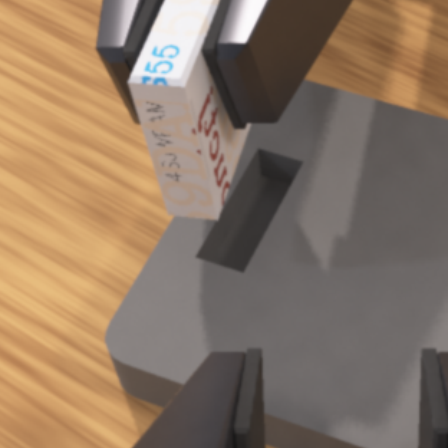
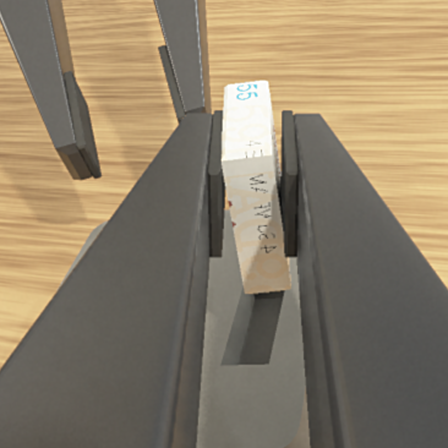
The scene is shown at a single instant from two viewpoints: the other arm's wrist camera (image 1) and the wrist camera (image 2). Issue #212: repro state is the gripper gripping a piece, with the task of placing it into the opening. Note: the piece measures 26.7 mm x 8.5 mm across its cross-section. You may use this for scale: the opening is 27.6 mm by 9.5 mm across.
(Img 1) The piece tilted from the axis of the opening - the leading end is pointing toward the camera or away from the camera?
toward
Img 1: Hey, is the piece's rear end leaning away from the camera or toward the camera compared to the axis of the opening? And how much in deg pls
4° away
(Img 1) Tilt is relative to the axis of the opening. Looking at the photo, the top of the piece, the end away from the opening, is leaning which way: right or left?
left
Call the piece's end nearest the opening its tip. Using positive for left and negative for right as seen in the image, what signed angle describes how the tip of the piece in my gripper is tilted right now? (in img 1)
-3°
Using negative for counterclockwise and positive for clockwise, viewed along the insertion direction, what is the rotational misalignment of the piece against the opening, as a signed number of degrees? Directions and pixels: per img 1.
-11°
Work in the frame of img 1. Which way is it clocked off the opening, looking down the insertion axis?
Counterclockwise
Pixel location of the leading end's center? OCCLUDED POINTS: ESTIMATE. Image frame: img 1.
x=214, y=162
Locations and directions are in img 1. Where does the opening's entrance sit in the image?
x=251, y=208
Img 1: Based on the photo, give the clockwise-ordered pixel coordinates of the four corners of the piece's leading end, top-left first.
x=214, y=110, x=251, y=113, x=215, y=219, x=175, y=215
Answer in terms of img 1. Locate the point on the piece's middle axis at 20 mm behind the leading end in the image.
x=193, y=73
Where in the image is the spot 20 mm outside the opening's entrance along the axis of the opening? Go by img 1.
x=241, y=133
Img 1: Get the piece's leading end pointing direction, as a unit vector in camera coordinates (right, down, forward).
[0.07, 0.60, 0.80]
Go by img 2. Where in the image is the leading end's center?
x=266, y=248
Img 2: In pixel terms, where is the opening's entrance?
x=257, y=313
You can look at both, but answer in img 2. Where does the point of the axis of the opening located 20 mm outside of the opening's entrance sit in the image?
x=236, y=232
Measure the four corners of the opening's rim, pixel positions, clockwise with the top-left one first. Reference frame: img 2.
x=247, y=270, x=289, y=268, x=268, y=364, x=220, y=365
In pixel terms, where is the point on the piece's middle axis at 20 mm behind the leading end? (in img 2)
x=253, y=162
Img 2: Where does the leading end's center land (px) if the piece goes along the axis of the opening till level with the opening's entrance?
x=280, y=303
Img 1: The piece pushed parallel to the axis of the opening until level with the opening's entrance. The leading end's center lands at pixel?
x=222, y=212
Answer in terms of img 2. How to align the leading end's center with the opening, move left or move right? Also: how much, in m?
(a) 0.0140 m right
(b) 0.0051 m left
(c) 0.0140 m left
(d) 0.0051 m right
b
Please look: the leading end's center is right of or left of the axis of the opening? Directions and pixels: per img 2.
right
